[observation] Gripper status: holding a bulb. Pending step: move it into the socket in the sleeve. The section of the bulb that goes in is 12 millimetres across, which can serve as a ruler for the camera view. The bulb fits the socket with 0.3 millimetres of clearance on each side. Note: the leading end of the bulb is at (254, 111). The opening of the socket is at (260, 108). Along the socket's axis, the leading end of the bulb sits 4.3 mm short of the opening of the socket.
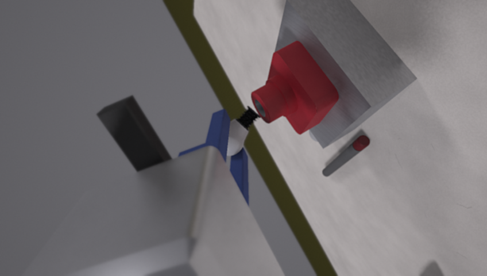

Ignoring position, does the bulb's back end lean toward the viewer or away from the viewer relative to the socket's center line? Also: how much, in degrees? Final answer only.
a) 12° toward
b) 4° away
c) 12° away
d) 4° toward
c
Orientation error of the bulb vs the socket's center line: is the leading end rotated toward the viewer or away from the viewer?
Toward
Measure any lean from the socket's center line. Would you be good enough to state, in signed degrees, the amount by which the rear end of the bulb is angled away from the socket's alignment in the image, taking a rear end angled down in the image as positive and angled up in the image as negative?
+18°
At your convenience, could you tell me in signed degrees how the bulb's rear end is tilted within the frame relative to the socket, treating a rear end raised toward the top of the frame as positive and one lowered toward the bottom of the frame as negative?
-18°
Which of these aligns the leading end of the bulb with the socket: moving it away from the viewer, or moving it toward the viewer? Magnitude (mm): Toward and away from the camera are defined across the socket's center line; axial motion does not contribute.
Unclear from this view: probably between 6 mm toward and 4 mm away. A closer look or another angle would help.
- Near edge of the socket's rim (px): (262, 106)
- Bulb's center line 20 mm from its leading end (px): (233, 134)
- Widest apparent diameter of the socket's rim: 20 px
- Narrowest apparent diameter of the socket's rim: 5 px
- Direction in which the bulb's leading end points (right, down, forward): [0.67, -0.74, -0.05]
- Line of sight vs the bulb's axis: 87°
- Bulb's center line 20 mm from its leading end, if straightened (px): (227, 126)
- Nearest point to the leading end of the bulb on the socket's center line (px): (254, 111)
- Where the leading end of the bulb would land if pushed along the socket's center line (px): (259, 108)
